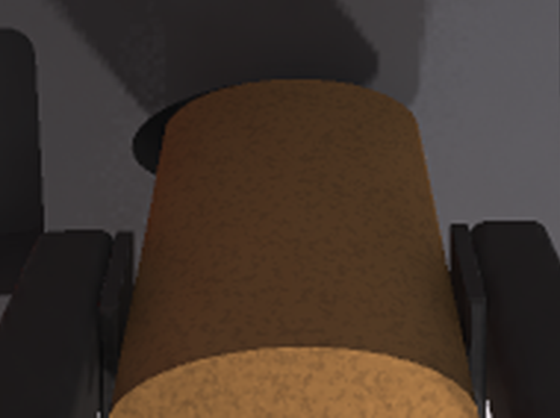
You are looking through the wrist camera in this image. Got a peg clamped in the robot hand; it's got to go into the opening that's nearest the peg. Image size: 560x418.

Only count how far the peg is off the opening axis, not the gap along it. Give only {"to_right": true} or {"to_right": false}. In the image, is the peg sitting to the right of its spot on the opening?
{"to_right": true}
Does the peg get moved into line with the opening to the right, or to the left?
left
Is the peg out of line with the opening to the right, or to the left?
right
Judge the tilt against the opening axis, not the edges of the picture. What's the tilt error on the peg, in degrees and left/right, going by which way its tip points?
6.1° right
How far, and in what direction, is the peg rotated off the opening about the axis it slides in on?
2.0 degrees clockwise
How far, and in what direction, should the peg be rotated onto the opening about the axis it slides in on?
2.0 degrees counterclockwise
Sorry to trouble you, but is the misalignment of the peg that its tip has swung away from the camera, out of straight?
Yes
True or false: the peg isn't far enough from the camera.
True
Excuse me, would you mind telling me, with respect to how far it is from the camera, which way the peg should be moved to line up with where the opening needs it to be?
Farther from the camera
